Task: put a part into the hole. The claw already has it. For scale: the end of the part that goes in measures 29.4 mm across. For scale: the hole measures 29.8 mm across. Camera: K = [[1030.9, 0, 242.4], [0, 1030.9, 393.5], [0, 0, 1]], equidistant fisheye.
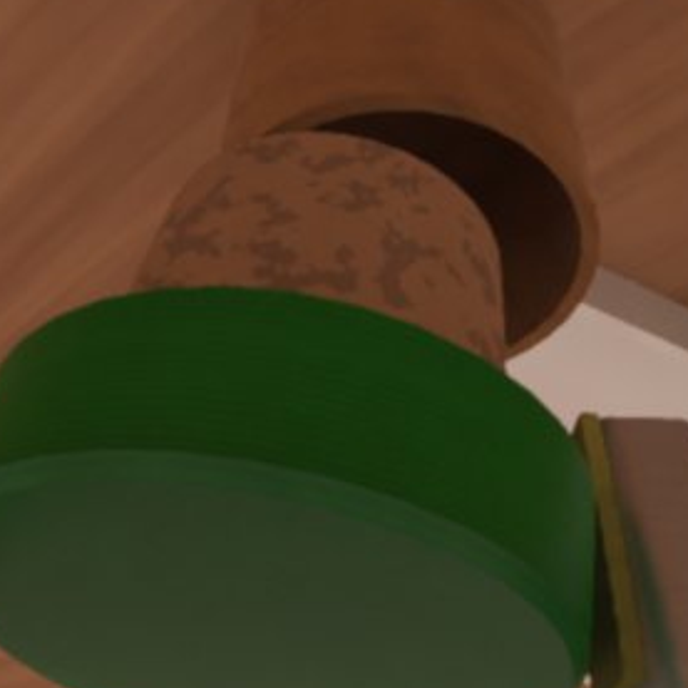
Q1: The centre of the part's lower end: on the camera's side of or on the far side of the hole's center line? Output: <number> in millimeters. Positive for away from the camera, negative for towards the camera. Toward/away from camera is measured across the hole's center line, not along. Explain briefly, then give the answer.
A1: Leading end at (330, 266), hole at (402, 256)
Gap along the axis ≈ 3.3 mm
Pushed straight in, it lands at (332, 238)
Its miss has a component of 14.7 px towards the camera
Scale that way ≈ 8.8 px/mm
Offset = 14.7 / 8.8 = 1.7 mm
Answer: -1.7
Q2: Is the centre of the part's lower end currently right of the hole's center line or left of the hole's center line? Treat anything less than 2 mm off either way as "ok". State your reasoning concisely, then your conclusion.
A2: Leading end at (330, 266), hole at (402, 256)
Gap along the axis ≈ 3.3 mm
Pushed straight in, it lands at (332, 238)
Its miss has a component of 70.3 px left
Scale that way ≈ 12.21 px/mm
Offset = 70.3 / 12.21 = 5.8 mm
Answer: Left
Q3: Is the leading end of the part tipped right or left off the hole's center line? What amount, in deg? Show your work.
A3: Leading end at (330, 266)
30 mm back along its center line: (257, 610)
If it were straight, that would be at (300, 612)
The difference has a component of 44.0 px left
At about 16.06 px/mm, that's 44.0 / 16.06 = 2.7 mm
Its rear end leans asin(2.7 / 30) = 5° that way, so its leading end points right
Answer: Right, 5 degrees
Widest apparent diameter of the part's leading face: 339 px
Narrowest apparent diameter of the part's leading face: 235 px
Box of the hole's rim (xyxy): [223, 110, 581, 370]
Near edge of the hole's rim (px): (412, 110)
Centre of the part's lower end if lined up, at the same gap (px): (401, 284)
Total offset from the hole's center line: 6.0 mm
